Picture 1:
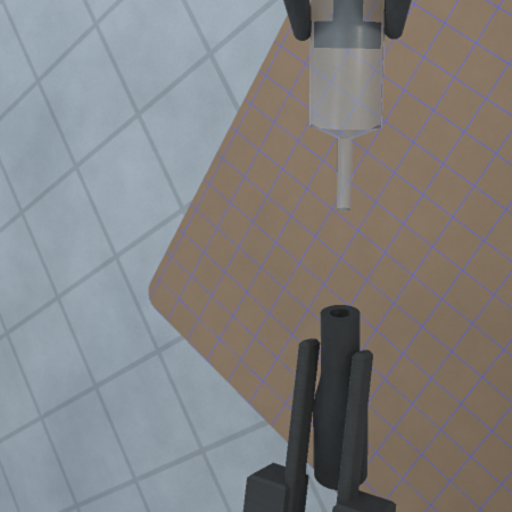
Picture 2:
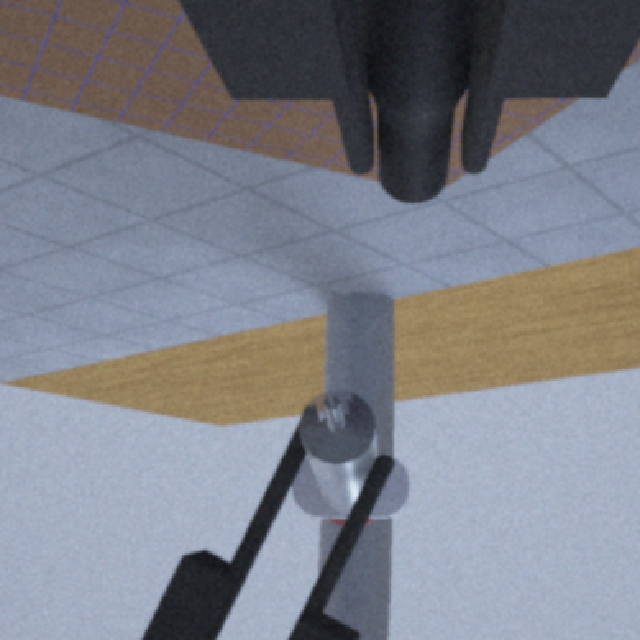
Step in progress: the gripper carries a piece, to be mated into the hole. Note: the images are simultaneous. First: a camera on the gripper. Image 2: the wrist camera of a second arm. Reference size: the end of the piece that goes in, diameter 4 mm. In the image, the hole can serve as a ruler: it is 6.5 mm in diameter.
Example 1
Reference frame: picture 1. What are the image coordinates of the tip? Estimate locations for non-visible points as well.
(344, 209)
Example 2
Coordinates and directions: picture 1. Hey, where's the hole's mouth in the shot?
(340, 313)
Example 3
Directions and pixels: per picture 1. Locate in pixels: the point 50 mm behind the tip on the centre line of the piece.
(348, 2)
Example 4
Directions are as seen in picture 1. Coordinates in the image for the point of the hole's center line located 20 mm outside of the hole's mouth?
(340, 252)
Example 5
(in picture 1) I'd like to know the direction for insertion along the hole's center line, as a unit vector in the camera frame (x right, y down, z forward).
[0.01, 0.97, 0.24]
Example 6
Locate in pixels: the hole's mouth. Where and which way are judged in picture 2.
(413, 173)
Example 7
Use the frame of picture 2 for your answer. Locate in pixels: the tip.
(331, 402)
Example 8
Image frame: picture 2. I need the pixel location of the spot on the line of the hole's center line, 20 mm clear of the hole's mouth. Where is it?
(410, 228)
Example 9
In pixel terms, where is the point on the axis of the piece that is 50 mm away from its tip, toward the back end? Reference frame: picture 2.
(343, 454)
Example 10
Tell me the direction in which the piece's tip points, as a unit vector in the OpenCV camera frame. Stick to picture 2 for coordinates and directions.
[-0.02, -0.29, -0.96]
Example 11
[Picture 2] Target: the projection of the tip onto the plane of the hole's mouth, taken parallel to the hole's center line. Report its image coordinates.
(317, 320)
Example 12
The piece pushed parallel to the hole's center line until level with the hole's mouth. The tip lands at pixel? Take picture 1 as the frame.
(344, 365)
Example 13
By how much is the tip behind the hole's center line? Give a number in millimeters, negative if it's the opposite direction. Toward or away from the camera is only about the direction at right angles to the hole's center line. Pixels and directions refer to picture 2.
-27.7
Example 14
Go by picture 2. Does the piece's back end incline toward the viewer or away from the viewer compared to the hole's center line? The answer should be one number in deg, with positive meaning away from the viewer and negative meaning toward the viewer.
3
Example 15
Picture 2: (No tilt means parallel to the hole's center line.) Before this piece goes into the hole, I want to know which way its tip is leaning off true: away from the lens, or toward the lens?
Toward the lens
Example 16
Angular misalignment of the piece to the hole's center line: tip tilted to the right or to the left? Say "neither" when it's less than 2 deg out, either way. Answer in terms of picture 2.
neither
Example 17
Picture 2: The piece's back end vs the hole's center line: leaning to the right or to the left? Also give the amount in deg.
0 deg
